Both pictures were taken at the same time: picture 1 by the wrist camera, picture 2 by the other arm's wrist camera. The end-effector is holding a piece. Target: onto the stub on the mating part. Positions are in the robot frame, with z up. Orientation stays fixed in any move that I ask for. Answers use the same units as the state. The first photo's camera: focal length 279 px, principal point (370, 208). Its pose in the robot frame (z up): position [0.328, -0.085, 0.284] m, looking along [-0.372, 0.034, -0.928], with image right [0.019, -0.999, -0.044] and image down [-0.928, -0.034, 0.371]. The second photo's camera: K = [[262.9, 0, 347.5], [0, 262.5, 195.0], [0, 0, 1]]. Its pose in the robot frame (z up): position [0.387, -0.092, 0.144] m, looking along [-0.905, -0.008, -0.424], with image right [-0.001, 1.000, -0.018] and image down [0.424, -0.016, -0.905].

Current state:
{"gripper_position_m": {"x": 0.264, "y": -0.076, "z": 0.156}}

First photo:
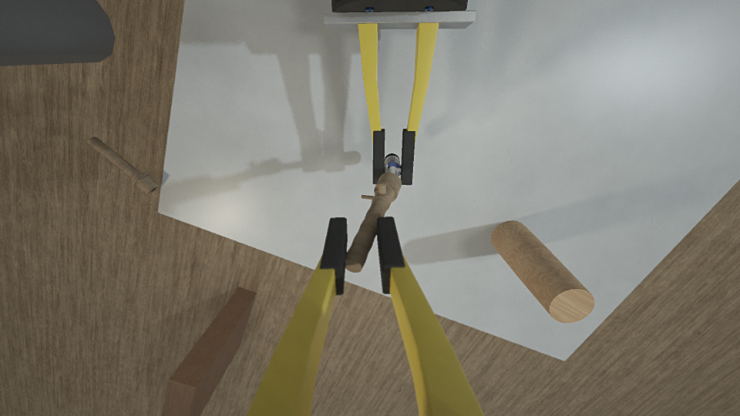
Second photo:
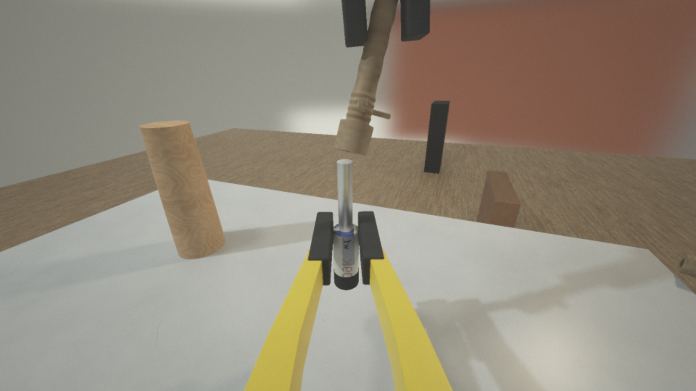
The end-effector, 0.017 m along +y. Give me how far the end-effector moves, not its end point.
{"x": 0.000, "y": 0.017, "z": 0.000}
